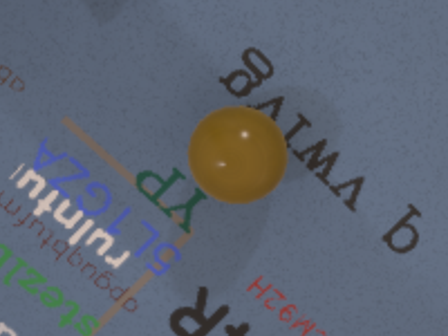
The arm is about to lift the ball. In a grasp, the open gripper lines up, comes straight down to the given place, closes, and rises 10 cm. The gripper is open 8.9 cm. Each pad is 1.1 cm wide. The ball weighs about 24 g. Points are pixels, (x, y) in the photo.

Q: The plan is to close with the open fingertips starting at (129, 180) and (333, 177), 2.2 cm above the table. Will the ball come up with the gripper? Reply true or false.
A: true
